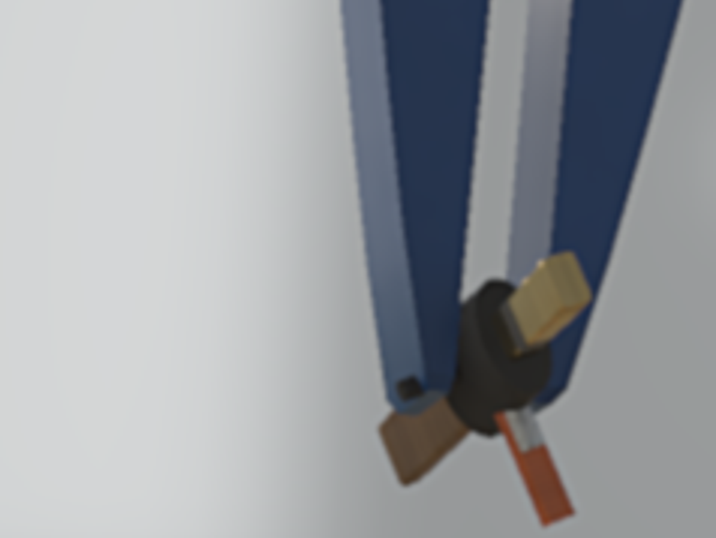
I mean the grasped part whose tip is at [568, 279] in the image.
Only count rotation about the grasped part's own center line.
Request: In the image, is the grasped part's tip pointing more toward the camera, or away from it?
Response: toward
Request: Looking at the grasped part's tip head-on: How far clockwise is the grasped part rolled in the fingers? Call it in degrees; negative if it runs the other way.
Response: -26.8
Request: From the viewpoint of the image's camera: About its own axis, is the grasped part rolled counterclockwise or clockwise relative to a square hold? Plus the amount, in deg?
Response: counterclockwise, 26.8°
